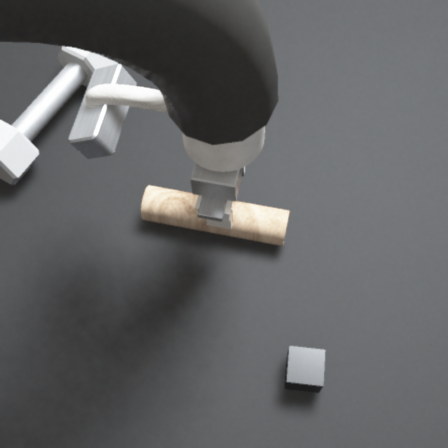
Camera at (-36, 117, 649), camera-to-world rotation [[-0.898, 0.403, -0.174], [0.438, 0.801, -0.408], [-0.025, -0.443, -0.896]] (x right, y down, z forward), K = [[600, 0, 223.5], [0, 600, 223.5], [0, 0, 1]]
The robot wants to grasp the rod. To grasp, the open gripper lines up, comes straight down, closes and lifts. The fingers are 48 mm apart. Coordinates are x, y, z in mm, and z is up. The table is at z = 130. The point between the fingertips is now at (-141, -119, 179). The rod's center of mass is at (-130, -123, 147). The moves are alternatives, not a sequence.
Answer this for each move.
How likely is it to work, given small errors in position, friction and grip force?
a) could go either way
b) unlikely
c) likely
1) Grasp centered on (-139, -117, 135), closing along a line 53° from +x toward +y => c
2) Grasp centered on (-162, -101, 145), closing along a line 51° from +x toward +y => c
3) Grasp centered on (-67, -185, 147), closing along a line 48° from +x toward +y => b
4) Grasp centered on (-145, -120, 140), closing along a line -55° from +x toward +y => b
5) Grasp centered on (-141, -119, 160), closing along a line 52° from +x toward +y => b
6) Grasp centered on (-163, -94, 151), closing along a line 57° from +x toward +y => a
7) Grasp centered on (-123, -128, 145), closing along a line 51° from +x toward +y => c
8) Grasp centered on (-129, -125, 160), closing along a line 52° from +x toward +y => b
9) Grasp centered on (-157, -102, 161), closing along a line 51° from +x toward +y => b
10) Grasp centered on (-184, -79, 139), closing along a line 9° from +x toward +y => b
